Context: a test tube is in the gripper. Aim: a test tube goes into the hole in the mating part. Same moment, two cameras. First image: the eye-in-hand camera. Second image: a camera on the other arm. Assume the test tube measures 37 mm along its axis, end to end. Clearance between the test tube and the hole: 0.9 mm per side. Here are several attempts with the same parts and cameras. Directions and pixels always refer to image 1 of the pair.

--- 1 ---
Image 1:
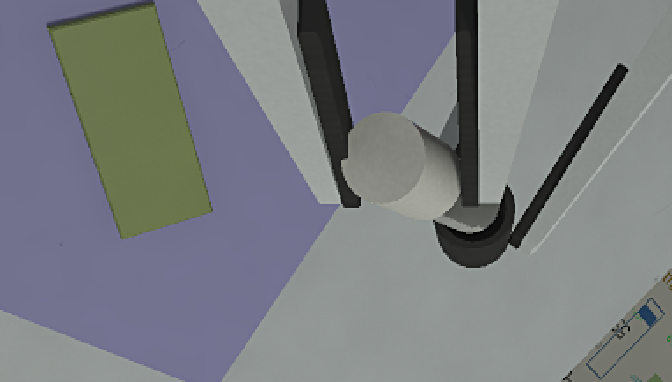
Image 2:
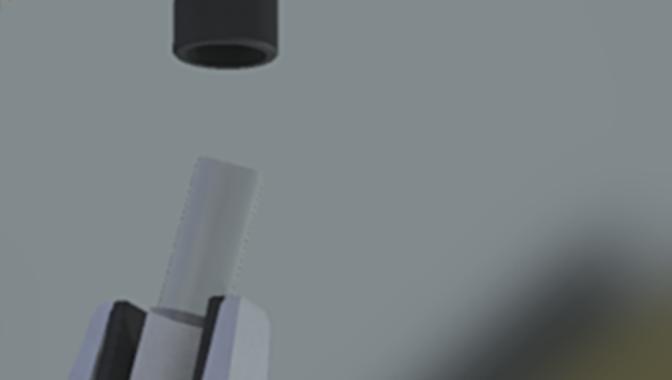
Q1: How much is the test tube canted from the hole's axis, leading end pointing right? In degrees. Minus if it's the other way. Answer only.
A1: 18

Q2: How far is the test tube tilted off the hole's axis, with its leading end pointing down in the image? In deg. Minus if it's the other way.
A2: 0

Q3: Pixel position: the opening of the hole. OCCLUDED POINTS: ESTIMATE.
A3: (473, 208)

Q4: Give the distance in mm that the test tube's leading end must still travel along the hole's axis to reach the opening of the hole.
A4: 15.0 mm

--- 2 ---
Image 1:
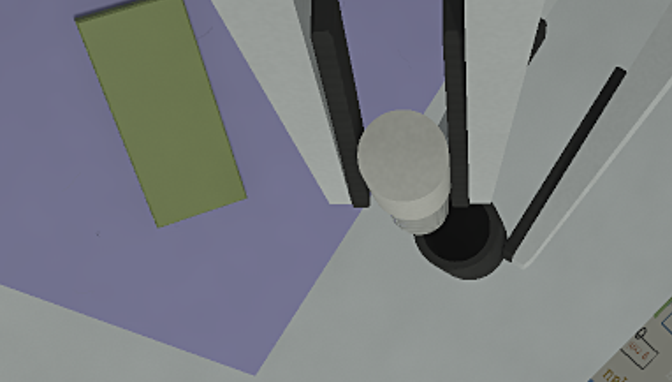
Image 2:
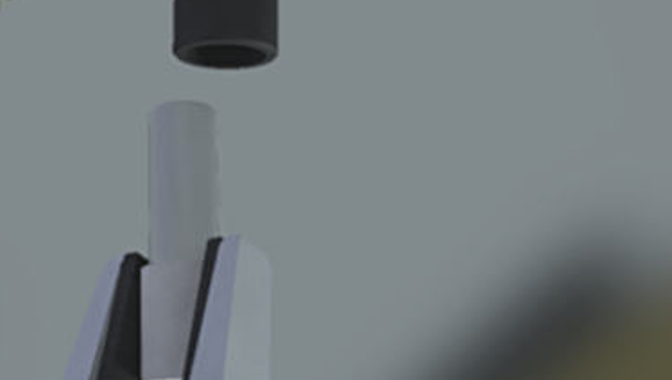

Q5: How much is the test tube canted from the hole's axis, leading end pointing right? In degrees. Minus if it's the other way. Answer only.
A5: -4

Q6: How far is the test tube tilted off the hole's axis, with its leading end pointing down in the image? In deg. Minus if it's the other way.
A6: 3

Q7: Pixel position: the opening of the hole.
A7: (456, 227)

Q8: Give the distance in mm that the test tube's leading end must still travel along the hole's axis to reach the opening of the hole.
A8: 7.7 mm

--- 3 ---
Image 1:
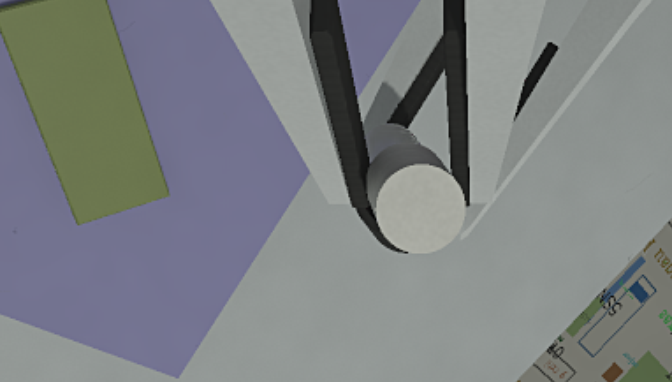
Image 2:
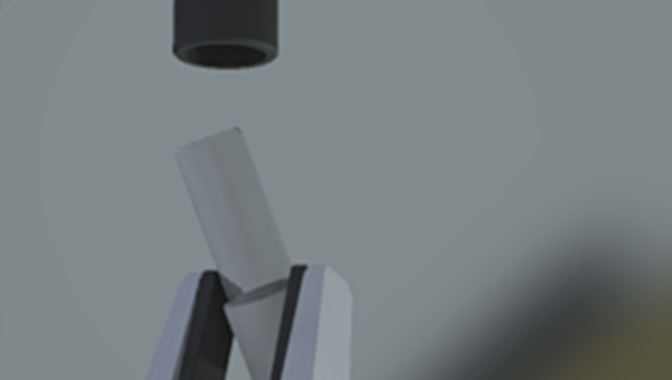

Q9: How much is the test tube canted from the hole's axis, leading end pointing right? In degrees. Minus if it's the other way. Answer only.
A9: -10

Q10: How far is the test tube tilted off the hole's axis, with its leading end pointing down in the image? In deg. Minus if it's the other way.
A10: -22

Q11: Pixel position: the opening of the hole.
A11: (395, 193)

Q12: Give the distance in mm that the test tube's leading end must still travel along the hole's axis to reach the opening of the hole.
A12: 12.5 mm

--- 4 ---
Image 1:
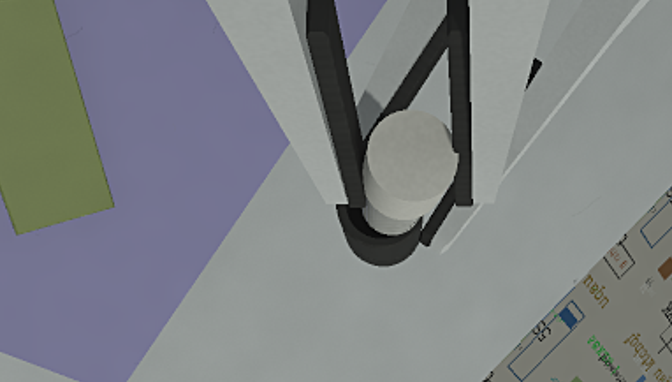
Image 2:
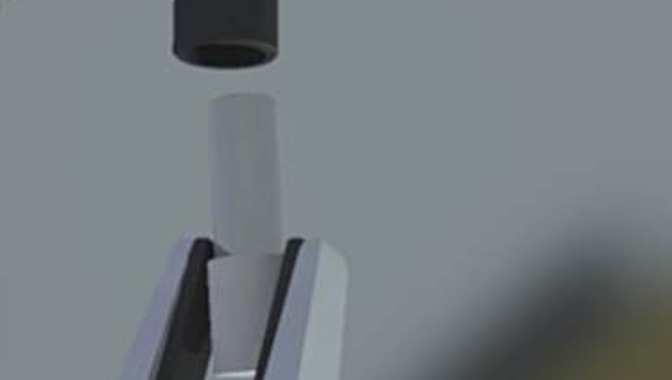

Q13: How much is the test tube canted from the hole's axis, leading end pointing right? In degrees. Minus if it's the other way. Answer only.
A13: -5

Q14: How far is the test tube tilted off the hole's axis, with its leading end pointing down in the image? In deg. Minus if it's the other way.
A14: 0

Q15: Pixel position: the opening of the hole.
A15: (380, 203)

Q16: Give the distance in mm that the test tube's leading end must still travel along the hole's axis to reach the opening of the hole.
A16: 6.6 mm

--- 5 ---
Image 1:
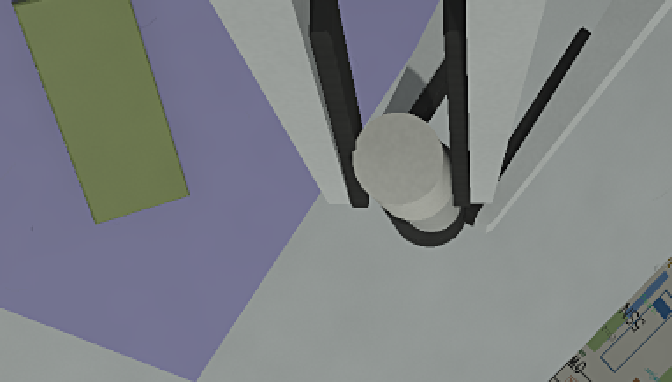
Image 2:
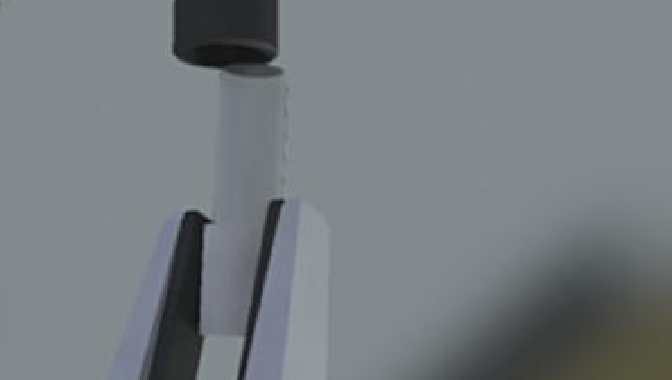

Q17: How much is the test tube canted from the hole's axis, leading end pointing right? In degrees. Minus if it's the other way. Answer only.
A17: 3

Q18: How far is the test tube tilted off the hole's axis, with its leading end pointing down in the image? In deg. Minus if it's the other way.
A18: -1

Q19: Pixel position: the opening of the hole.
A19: (418, 181)

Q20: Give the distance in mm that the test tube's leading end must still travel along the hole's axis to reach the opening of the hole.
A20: 1.6 mm
